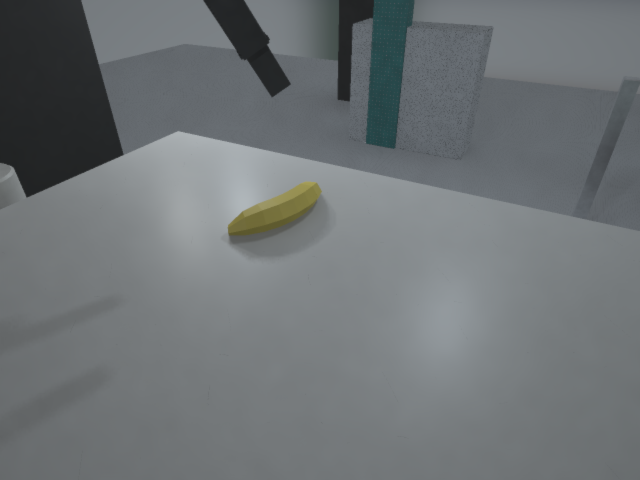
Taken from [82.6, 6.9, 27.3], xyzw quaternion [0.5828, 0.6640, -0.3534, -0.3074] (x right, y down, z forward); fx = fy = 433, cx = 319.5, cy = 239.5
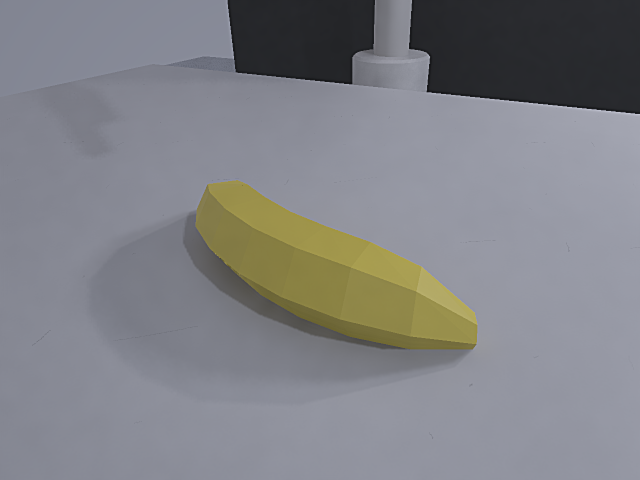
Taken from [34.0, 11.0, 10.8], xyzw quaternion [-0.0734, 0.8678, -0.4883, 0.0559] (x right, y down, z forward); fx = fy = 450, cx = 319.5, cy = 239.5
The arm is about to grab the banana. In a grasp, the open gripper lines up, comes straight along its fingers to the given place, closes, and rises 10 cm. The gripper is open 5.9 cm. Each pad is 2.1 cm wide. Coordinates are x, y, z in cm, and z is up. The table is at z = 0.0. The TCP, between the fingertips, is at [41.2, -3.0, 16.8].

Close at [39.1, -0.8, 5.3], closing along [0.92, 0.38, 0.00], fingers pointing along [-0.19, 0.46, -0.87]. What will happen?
The fingers miss it, and close on air.
